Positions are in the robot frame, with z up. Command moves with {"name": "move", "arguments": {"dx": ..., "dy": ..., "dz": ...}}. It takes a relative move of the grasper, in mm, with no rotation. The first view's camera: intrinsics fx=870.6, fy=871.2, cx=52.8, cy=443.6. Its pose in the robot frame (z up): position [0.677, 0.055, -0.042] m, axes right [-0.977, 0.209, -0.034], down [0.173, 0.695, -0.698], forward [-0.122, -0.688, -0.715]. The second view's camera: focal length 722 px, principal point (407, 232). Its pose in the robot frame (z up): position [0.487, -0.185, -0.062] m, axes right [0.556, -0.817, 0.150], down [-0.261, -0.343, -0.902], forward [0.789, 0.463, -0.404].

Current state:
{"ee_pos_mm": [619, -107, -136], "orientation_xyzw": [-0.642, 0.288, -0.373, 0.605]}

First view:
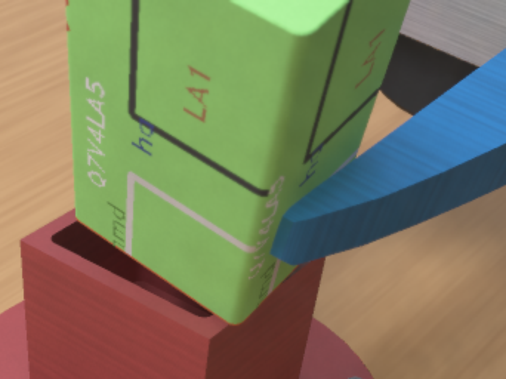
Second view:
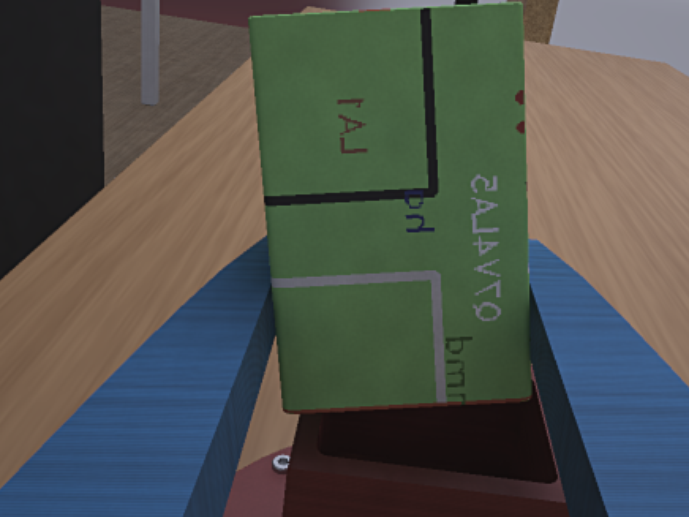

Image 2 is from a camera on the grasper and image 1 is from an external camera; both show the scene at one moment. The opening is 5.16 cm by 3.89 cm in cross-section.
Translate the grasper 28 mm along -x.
{"name": "move", "arguments": {"dx": -28, "dy": 0, "dz": 0}}
